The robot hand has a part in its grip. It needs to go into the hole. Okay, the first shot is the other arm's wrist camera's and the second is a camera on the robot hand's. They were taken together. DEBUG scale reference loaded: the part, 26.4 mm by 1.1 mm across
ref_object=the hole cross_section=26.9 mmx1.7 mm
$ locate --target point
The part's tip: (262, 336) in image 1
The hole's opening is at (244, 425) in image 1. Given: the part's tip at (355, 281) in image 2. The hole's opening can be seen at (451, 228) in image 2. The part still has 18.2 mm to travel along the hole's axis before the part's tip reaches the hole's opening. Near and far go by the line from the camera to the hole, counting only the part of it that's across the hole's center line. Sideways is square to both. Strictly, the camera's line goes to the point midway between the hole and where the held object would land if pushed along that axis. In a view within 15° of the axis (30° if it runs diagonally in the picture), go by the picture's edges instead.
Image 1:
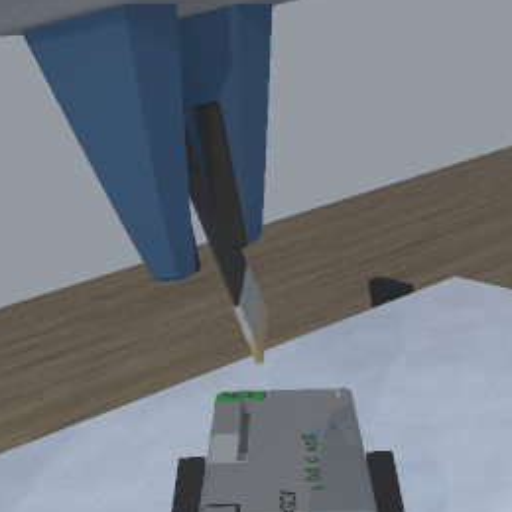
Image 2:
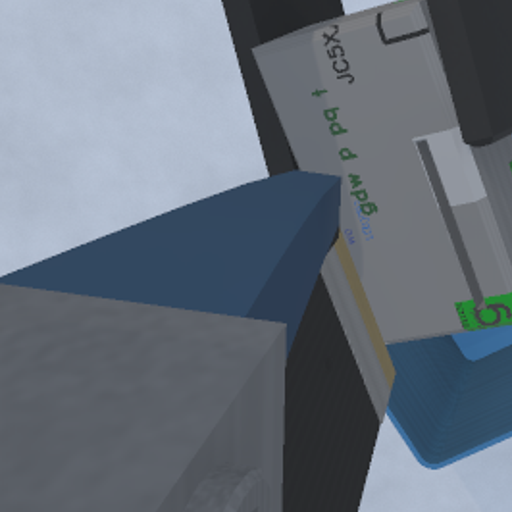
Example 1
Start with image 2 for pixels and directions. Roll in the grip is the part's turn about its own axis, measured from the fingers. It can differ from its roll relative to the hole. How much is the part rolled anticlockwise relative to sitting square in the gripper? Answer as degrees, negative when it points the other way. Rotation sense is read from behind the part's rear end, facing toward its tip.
23
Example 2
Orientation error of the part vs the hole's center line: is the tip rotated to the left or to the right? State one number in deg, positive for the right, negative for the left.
-11
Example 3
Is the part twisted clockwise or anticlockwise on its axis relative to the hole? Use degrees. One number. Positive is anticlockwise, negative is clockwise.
-1
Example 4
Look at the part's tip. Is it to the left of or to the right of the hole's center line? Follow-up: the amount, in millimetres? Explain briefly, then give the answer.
Tip at (355, 281), hole at (451, 228)
Gap along the axis ≈ 18.2 mm
Pushed straight in, it lands at (419, 214)
Its miss has a component of 32.6 px to the left
Scale that way ≈ 6.98 px/mm
Offset = 32.6 / 6.98 = 4.7 mm
=> left, 4.7 mm
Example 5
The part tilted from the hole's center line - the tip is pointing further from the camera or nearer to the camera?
further
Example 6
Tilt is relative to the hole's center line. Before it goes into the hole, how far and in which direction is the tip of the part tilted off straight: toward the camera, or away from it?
15° away from the camera
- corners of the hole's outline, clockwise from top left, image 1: (242, 396), (250, 396), (247, 460), (237, 460)
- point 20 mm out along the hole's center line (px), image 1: (239, 322)
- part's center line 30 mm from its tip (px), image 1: (195, 168)
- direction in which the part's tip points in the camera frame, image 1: [0.34, 0.87, 0.36]
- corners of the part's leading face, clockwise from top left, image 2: (313, 185), (322, 182), (395, 372), (386, 374)
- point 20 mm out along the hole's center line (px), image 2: (386, 305)
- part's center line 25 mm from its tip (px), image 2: (302, 409)
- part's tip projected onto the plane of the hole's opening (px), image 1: (266, 432)
